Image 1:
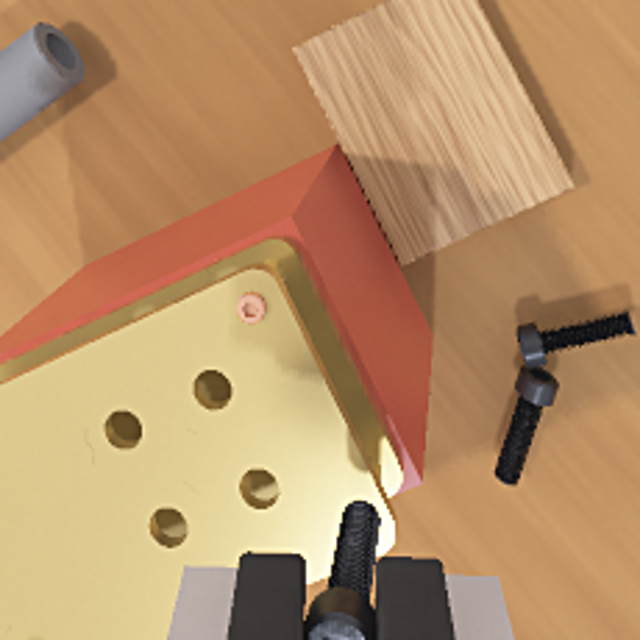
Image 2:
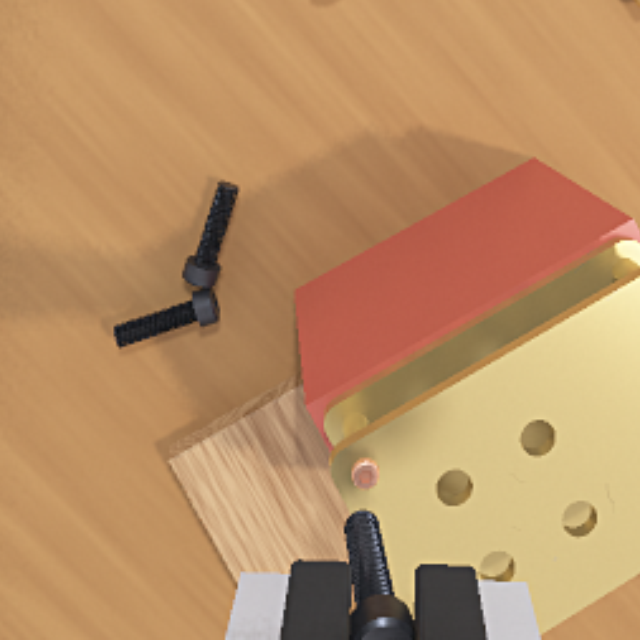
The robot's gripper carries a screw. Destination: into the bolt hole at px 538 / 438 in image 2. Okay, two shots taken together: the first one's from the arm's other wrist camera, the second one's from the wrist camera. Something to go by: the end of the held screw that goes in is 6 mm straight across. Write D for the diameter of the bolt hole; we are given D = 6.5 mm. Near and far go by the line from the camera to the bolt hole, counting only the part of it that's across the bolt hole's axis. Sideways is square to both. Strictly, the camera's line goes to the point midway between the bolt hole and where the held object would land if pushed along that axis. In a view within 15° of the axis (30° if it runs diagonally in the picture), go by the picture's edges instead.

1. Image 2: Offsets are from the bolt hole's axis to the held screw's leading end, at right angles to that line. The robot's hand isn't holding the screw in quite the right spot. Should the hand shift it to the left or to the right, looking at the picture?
It should shift it to the right.
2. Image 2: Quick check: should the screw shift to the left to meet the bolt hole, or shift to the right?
It should shift to the right.
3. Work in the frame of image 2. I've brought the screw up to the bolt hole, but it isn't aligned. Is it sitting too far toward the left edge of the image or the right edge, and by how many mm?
The left edge, 33.3 mm
